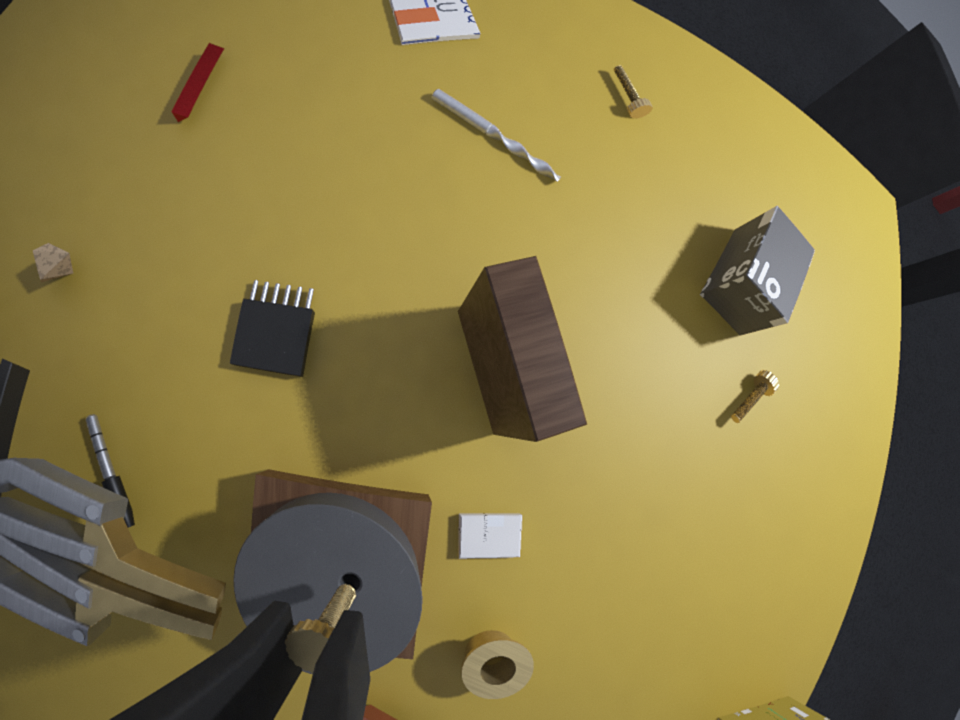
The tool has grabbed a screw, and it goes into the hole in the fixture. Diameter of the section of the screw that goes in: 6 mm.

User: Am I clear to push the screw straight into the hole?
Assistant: Not yet. Tilt the screw's back end 8 degrees to the right and 10 degrees nearer to the camera, pivoting on its tip. Shift the screw 1.3 mm further from the camera. Then slide it straight in.
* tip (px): (346, 592)
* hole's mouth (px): (350, 583)
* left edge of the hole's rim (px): (340, 580)
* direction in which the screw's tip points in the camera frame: [0.00, 0.00, 1.00]
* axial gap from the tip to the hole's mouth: 11.6 mm
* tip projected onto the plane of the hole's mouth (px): (349, 579)
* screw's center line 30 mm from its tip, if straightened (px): (335, 635)
